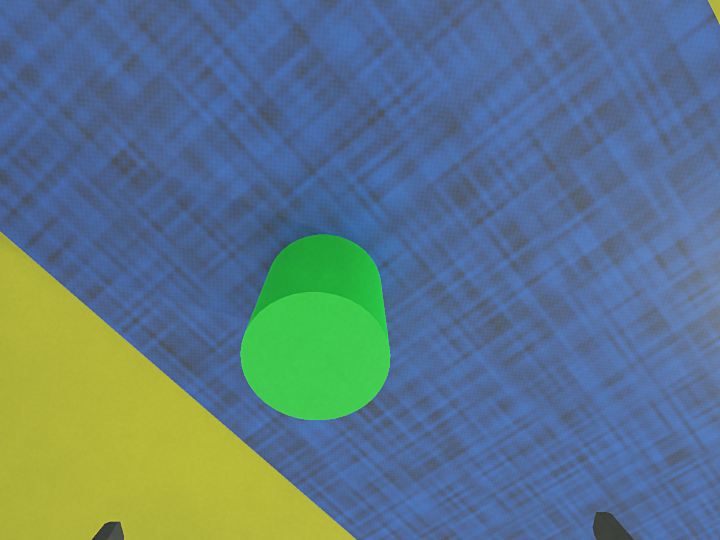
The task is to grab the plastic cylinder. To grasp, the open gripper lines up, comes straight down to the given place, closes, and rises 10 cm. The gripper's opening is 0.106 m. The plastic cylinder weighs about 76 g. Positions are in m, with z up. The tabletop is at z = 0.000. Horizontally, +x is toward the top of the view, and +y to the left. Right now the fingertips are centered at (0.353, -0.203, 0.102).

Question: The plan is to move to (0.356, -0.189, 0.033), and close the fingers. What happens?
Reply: It's held firmly, and lifts cleanly.

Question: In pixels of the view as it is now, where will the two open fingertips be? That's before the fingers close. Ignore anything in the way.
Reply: (164, 354) and (470, 349)

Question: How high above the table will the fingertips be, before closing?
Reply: 0.033 m
